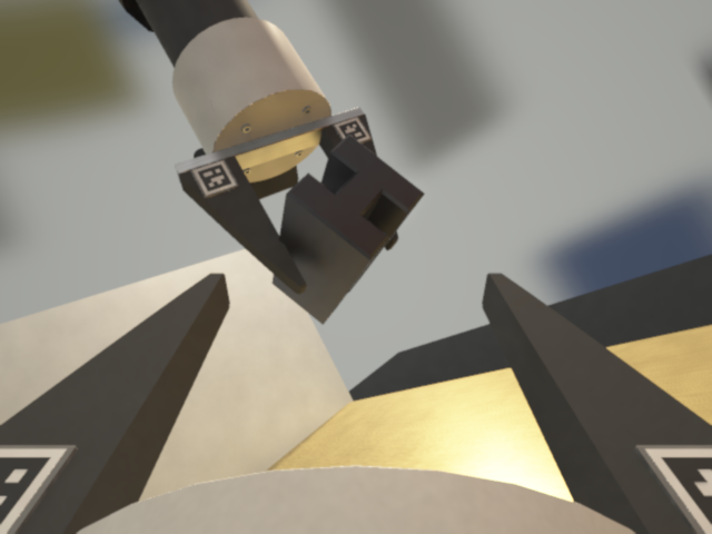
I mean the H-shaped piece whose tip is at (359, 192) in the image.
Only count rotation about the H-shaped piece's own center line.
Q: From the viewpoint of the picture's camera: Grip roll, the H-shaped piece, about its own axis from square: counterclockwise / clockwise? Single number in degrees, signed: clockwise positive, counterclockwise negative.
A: -22

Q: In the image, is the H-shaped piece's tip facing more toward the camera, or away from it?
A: toward
